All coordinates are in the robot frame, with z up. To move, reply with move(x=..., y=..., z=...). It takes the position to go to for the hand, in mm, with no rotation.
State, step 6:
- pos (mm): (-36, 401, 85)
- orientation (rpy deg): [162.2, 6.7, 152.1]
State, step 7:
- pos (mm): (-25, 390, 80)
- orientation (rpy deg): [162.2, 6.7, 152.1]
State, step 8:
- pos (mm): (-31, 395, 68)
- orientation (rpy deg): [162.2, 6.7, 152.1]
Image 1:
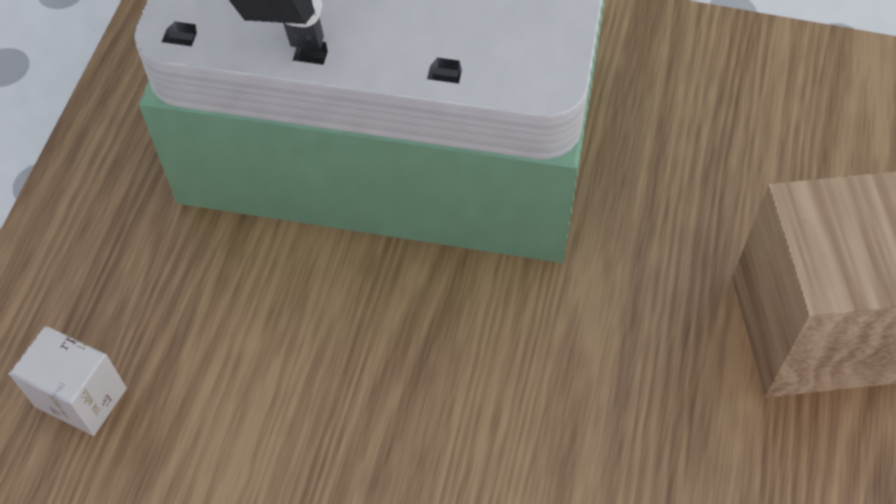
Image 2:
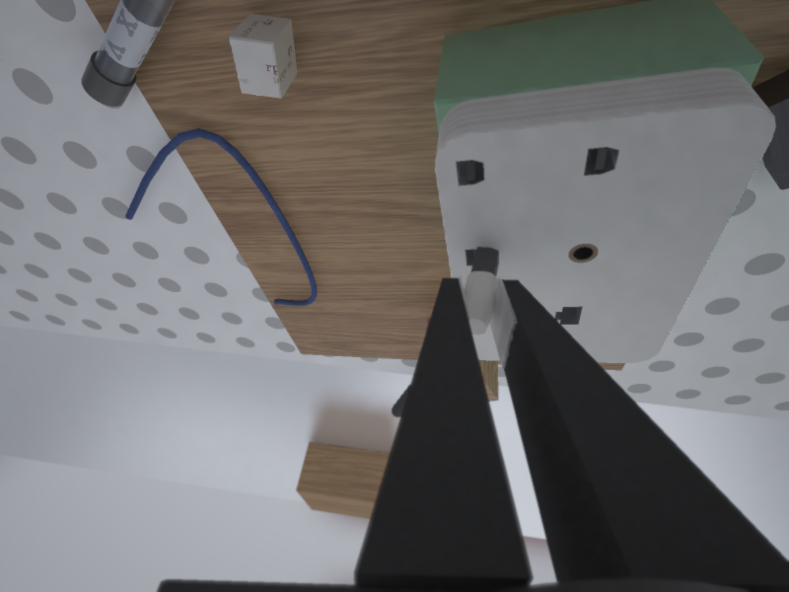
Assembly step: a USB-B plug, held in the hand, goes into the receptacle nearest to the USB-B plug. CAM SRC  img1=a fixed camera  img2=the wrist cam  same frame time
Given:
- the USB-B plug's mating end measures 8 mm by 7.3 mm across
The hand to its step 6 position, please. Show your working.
Now at (-31, 395, 68)
Move by (-5, 6, 17)
x: -31 - 5 = -36
y: 395 + 6 = 401
z: 68 + 17 = 85
=> move(x=-36, y=401, z=85)
